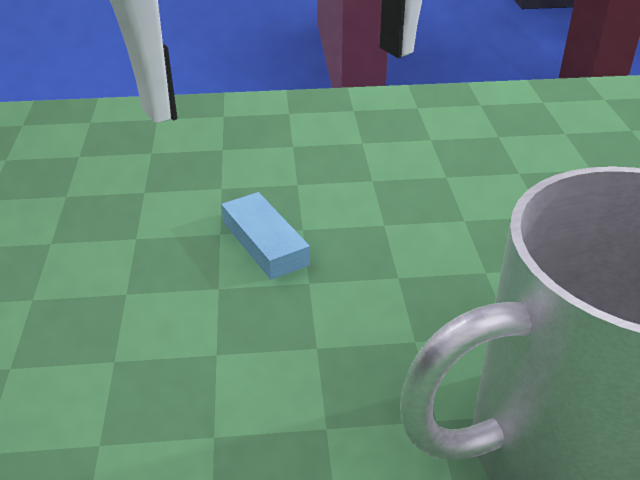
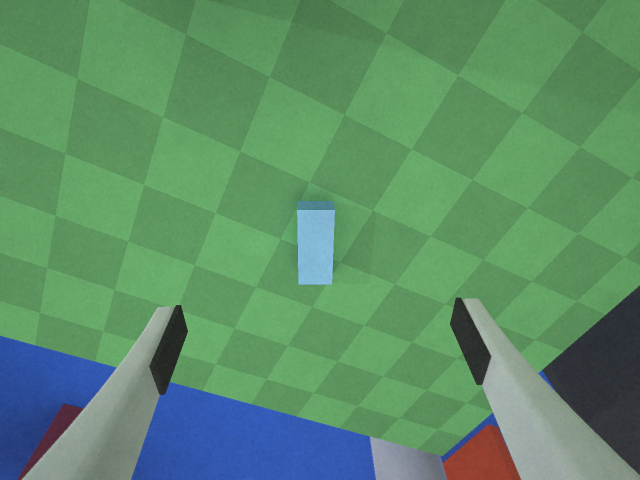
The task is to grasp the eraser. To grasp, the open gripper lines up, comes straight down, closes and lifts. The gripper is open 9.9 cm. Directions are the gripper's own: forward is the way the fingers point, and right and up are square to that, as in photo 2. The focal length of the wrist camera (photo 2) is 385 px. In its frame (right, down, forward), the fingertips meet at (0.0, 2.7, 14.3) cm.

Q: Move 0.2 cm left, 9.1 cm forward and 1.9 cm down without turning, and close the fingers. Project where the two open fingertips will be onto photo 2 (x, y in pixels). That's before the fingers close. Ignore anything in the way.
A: (229, 234) and (395, 230)

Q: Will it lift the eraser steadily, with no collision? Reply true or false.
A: true
